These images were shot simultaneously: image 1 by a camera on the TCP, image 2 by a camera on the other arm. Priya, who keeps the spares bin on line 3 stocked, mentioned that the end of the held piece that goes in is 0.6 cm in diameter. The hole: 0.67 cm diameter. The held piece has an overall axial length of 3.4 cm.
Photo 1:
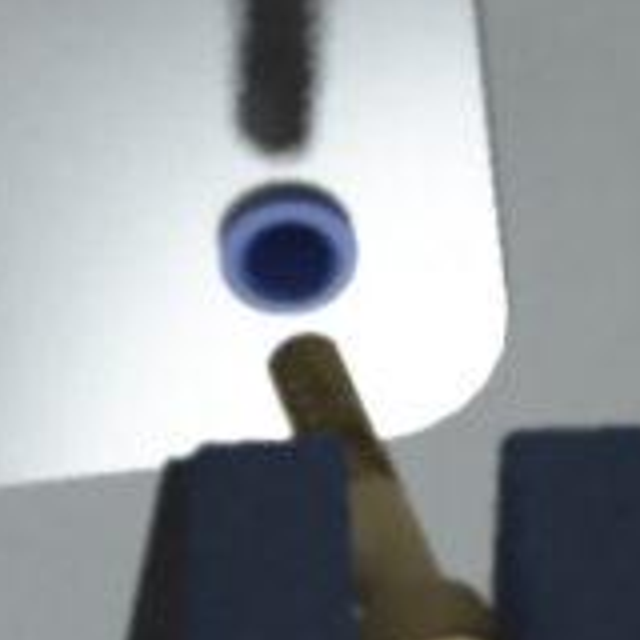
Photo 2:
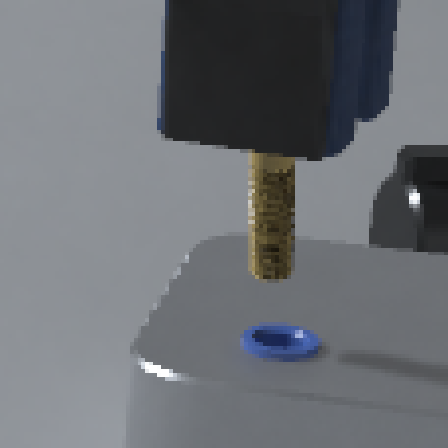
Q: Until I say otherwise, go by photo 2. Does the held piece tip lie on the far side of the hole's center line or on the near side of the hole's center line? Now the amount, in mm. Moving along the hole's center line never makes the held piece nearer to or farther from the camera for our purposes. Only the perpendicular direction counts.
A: near side, 0.3 mm

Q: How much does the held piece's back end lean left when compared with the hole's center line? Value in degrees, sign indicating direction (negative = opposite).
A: 3

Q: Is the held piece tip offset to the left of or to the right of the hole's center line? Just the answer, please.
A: left

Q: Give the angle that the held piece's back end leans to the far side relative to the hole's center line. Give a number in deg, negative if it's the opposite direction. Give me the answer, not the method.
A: -13
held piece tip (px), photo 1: [302, 360]
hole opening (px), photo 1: [288, 262]
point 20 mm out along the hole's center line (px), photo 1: [292, 433]
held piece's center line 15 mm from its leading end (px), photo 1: [358, 492]
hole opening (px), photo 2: [280, 338]
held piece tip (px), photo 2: [271, 271]
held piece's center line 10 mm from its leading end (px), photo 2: [271, 206]
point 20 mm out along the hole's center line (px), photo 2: [292, 197]
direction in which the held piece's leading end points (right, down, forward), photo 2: [0.05, 0.85, 0.52]
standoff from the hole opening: 9.6 mm
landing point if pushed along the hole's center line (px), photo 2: [266, 337]
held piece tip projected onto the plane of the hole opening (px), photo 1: [300, 281]
